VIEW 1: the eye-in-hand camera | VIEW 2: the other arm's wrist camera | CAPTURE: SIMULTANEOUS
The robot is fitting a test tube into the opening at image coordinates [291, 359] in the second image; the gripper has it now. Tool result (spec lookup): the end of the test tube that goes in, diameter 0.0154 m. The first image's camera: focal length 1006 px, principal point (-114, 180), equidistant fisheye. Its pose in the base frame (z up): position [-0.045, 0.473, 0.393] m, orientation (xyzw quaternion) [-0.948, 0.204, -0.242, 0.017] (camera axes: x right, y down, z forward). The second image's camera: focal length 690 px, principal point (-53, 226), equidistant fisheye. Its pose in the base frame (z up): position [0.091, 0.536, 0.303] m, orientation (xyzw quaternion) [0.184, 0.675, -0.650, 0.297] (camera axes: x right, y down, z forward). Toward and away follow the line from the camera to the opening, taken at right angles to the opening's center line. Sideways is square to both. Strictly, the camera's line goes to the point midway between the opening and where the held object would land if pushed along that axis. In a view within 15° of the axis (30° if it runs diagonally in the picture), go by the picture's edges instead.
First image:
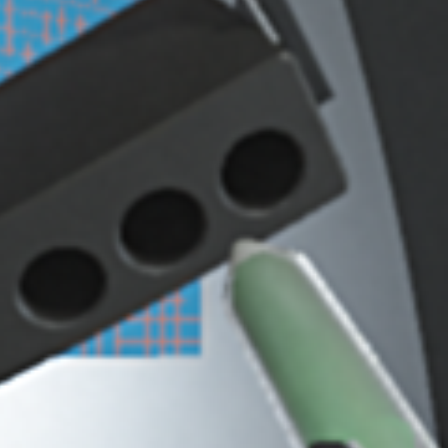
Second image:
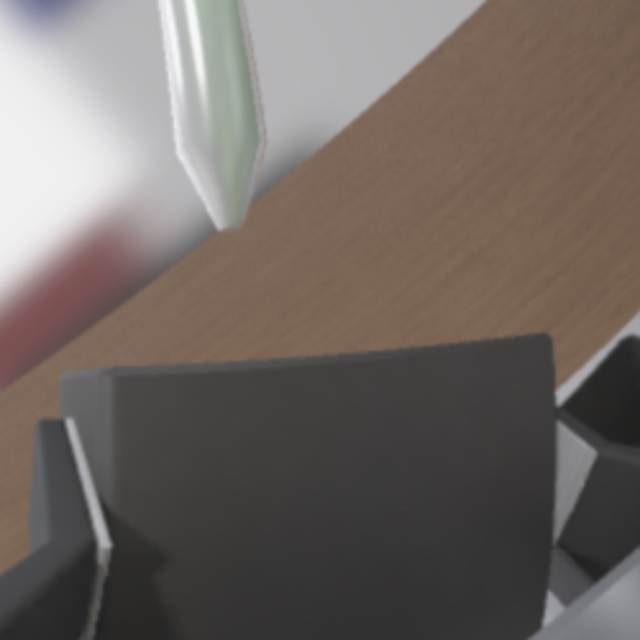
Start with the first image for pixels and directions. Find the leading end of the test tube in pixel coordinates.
(242, 250)
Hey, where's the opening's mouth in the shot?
(162, 231)
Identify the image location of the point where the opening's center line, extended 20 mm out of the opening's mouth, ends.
(190, 283)
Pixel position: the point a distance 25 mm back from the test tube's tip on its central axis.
(291, 329)
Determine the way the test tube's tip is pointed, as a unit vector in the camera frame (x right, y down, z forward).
[0.01, -0.41, 0.91]
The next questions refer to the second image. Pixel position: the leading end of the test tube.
(230, 229)
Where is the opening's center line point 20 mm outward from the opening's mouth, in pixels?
(283, 239)
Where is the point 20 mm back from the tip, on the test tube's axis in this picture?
(218, 113)
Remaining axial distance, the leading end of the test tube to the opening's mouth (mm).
21.4 mm
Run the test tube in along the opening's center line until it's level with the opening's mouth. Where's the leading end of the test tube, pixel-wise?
(238, 363)
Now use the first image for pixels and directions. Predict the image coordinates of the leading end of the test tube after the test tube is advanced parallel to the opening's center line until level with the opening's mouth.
(207, 197)
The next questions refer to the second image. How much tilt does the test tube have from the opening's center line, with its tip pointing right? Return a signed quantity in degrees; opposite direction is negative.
0
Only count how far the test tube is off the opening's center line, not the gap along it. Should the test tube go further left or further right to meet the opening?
right
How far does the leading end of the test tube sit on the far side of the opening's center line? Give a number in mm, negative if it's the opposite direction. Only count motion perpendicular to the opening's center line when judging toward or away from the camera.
-6.1
